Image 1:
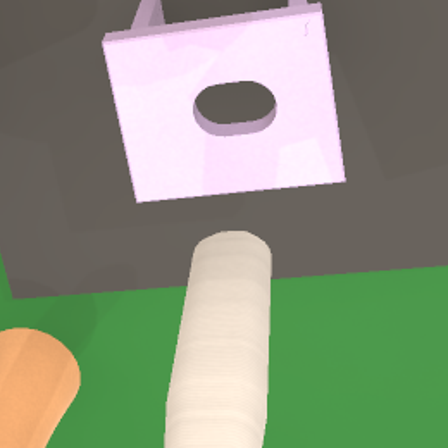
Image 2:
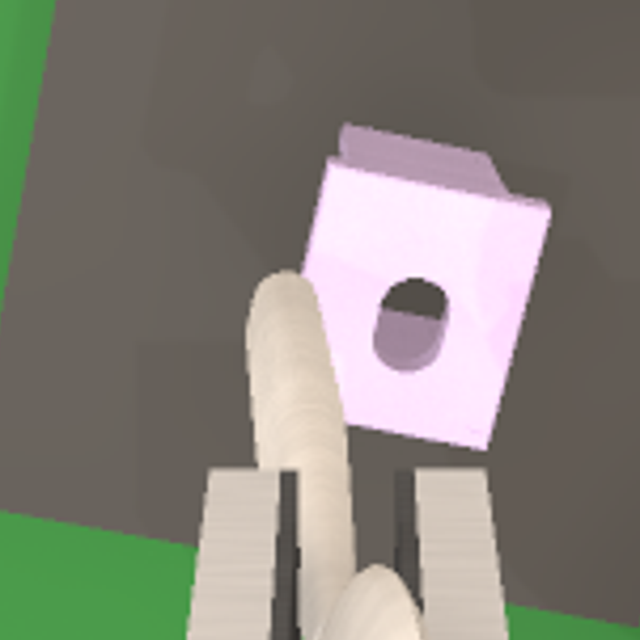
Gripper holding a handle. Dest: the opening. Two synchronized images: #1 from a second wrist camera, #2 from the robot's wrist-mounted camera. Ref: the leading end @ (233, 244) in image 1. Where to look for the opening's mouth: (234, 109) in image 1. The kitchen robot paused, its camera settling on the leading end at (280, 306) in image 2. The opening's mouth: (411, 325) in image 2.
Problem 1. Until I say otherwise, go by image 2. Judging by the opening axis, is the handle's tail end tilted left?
No
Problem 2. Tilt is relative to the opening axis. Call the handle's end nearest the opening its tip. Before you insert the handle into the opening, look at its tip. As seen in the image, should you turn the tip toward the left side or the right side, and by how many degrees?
The right side, 3 degrees
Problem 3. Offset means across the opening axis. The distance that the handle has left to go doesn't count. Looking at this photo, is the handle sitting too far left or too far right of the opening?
It's sitting too far left.
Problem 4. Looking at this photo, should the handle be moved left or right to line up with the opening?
It should be moved right.
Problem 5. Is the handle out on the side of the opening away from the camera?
No
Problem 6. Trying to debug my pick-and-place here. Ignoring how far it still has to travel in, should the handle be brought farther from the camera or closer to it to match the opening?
Farther
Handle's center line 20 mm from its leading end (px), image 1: (225, 319)
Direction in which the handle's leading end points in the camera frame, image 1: [0.20, -0.30, 0.93]
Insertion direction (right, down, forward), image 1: [0.17, -0.35, 0.92]
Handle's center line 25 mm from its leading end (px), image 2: (292, 385)
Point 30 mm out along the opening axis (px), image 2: (432, 419)
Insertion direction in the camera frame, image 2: [-0.04, -0.28, 0.96]
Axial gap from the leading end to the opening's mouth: 10.5 mm
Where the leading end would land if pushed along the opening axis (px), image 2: (280, 279)
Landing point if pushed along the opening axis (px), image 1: (235, 209)
